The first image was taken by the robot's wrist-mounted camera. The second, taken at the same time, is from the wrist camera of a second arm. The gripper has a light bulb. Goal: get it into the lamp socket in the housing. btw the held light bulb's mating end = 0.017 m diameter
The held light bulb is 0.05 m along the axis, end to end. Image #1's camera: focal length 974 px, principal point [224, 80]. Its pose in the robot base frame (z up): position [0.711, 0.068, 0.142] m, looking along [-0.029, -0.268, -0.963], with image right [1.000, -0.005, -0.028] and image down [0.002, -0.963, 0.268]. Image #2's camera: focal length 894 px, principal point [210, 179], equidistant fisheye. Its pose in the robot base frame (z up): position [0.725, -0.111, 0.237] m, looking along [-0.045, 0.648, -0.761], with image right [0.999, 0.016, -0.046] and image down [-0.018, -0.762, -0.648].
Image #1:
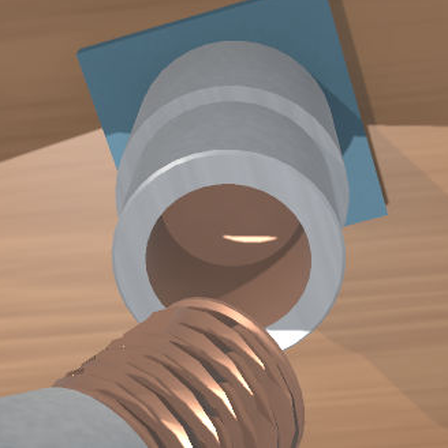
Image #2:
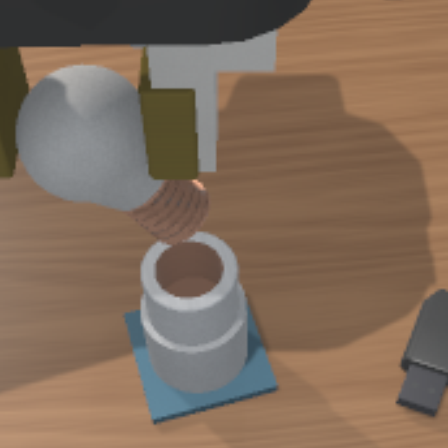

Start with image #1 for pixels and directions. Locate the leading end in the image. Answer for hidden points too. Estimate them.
[225, 383]

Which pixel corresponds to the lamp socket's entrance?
[228, 261]

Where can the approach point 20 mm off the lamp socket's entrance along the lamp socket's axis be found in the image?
[222, 361]

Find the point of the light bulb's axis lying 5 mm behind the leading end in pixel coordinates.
[190, 412]

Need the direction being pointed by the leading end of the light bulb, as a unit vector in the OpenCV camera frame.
[0.57, -0.24, 0.79]

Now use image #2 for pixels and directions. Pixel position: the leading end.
[184, 215]

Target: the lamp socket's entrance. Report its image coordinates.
[188, 269]

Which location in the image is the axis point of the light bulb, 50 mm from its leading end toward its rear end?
[39, 95]

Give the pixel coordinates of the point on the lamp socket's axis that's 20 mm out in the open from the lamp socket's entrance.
[183, 222]

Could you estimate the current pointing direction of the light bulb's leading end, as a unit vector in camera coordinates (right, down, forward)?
[0.59, 0.52, 0.62]

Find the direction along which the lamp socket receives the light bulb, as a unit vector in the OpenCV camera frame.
[0.05, 0.65, 0.76]

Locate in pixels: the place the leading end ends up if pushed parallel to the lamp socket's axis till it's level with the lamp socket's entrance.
[190, 270]

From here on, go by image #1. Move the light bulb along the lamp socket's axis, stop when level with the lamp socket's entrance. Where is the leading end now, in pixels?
[231, 263]

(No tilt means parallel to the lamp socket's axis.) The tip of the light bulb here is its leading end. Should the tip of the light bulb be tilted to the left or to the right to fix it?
The tip should be tilted to the left.

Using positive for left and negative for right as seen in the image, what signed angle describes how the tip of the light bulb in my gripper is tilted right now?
-33°

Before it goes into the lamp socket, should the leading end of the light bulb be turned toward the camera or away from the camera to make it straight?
away

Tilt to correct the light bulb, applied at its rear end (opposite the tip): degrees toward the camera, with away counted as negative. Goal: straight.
3°

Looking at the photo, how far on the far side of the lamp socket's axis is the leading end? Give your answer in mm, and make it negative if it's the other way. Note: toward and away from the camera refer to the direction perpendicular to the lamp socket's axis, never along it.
0
